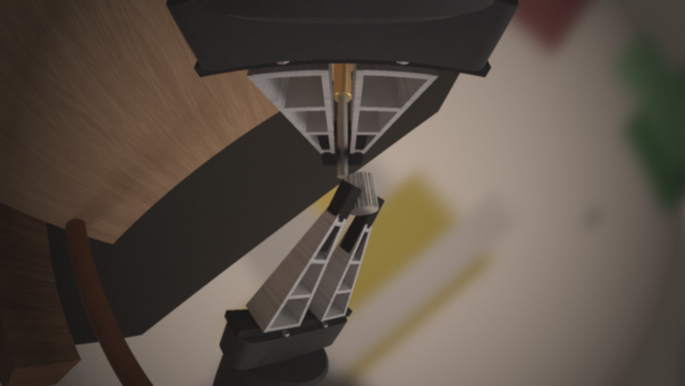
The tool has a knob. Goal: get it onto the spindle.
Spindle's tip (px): [342, 176]
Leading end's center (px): [358, 178]
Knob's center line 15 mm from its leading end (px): [362, 203]

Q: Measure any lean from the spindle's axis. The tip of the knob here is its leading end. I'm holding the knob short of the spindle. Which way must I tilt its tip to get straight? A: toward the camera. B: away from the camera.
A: A

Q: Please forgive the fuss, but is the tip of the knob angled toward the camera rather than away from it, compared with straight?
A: No

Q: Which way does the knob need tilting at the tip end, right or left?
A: Right

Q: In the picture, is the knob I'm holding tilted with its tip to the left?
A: Yes
